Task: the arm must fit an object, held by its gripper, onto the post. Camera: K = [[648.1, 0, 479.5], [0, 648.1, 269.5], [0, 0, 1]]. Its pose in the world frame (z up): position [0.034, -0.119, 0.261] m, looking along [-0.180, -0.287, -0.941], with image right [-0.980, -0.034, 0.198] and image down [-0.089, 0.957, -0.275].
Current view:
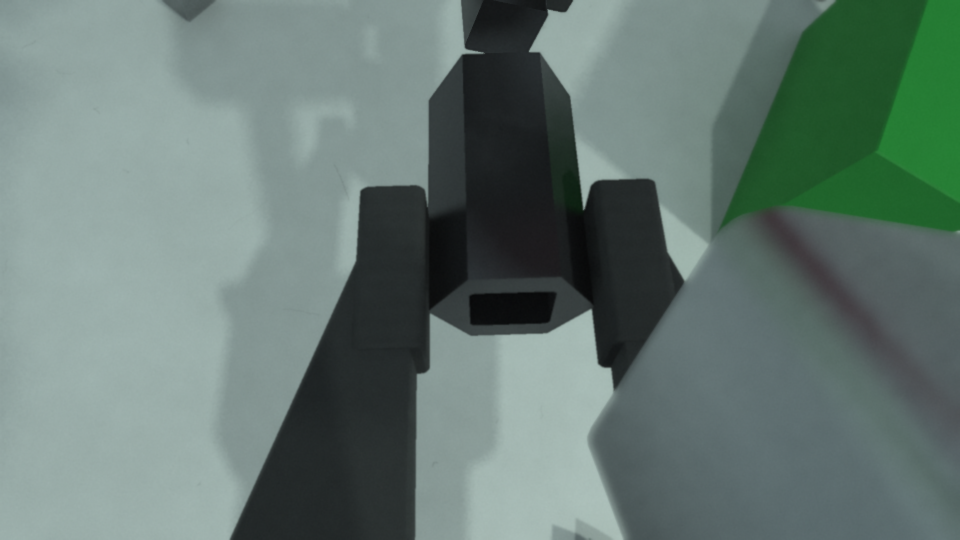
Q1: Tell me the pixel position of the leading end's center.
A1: (499, 96)
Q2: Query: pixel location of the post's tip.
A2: (505, 31)
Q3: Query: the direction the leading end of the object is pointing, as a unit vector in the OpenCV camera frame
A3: [-0.03, -0.90, 0.44]
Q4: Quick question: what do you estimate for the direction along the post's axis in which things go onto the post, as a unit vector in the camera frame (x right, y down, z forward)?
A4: [-0.07, -0.91, 0.41]
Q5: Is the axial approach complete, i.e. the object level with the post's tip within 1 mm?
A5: No
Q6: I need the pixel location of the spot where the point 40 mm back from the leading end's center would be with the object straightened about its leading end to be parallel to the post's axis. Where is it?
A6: (520, 297)
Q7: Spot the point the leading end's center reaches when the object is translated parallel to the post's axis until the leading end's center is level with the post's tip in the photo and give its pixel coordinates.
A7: (494, 45)
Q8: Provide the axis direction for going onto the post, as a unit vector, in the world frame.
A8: [0.08, -0.99, -0.15]
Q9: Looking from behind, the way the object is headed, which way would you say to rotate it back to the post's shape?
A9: Clockwise.
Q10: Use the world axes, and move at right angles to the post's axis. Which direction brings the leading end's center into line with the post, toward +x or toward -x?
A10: -x
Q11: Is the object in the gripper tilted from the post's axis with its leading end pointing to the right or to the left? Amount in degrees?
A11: Right, 2°
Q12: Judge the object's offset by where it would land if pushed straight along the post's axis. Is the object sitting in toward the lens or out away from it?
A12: out
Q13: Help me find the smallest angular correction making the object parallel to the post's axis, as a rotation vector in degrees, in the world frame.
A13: [-1, 0, 2]
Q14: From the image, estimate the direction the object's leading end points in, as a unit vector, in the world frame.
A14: [0.03, -0.98, -0.17]
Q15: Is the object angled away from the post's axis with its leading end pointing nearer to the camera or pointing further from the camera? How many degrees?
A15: Further, 2°
